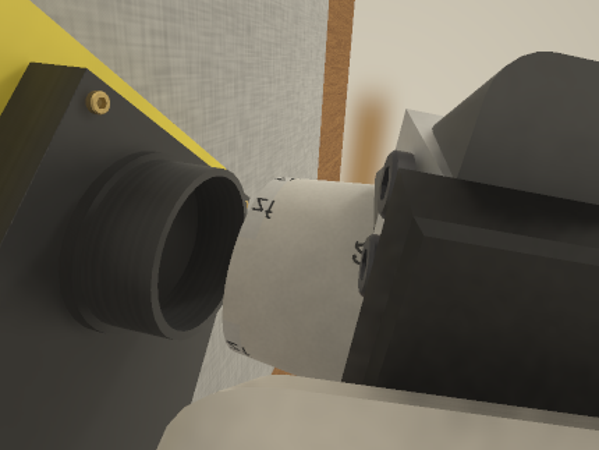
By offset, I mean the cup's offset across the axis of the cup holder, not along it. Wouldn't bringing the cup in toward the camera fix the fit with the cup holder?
No
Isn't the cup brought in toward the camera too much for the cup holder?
Yes
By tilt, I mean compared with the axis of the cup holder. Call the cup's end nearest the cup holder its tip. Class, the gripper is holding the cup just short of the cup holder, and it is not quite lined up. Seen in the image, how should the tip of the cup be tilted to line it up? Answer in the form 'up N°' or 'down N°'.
down 2°
